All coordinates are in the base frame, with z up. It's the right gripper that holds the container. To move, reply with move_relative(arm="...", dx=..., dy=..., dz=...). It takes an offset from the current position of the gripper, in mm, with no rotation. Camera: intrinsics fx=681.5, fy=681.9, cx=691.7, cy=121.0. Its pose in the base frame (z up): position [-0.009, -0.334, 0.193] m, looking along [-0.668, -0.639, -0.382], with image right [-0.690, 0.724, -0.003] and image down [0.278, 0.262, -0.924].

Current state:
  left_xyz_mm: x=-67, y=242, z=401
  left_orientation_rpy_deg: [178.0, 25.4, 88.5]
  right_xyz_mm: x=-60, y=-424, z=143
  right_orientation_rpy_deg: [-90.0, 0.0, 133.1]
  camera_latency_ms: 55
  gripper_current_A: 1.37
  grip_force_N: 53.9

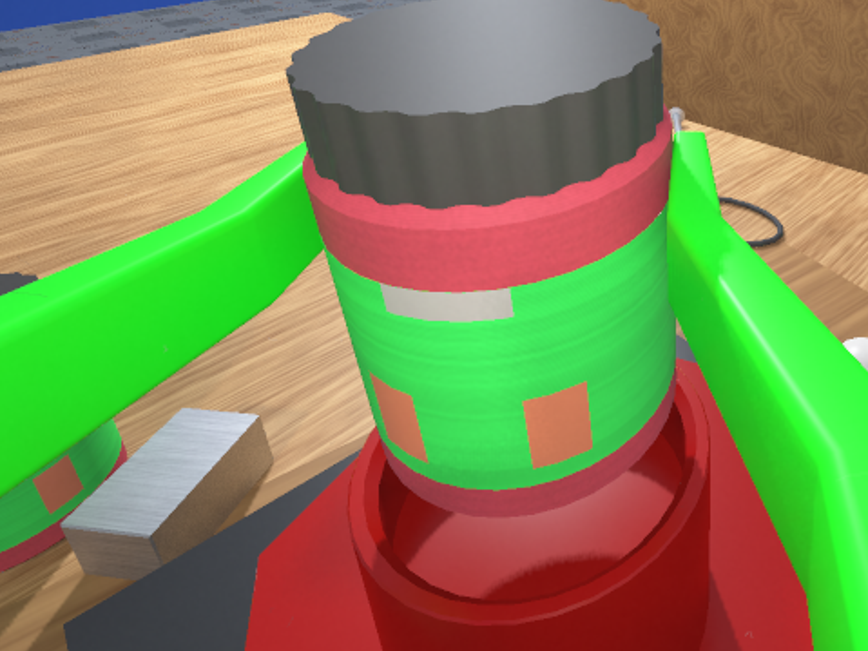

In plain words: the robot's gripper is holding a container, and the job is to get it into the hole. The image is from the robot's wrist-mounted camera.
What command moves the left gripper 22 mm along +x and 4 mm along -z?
move_relative(arm="left", dx=22, dy=0, dz=-4)

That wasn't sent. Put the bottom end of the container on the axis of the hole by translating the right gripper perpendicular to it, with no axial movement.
move_relative(arm="right", dx=2, dy=2, dz=0)
